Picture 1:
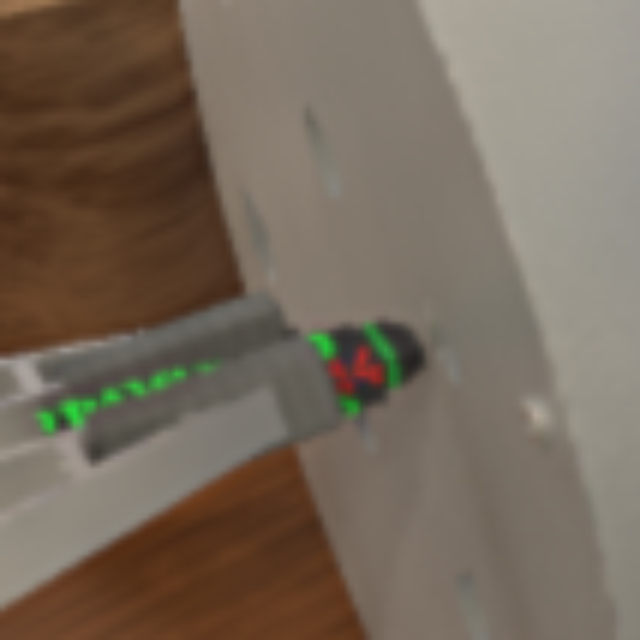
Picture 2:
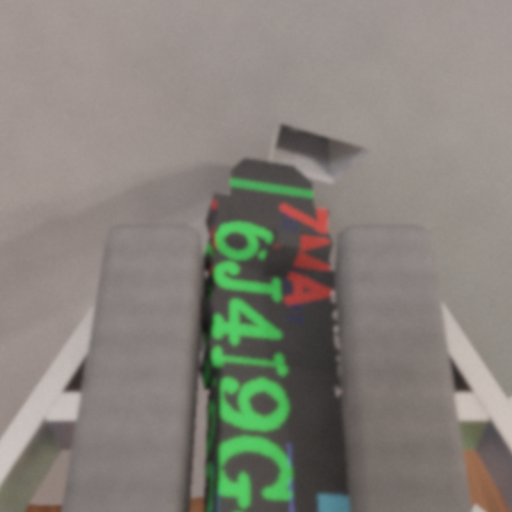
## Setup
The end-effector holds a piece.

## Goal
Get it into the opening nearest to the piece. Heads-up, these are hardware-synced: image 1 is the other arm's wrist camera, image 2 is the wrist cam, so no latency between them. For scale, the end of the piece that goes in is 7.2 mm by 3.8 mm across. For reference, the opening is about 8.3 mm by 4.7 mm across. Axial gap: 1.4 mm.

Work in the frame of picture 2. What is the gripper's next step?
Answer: Turn the piece 9 degrees clockwise, as seen from its back end. Shift the piece 4 mm to the right. Then guide it straight in.
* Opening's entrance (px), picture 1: (445, 352)
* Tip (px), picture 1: (418, 347)
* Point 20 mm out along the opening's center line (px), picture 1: (245, 412)
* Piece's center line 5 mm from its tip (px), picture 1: (370, 361)
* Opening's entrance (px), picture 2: (312, 156)
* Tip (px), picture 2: (265, 170)
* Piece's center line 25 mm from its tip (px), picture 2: (273, 443)
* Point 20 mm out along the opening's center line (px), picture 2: (329, 354)
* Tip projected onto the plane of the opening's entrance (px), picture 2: (265, 158)
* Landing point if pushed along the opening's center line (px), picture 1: (432, 342)
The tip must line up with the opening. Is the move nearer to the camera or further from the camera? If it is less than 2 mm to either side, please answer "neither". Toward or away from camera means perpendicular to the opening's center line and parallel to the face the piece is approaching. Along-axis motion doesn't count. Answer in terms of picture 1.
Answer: Nearer
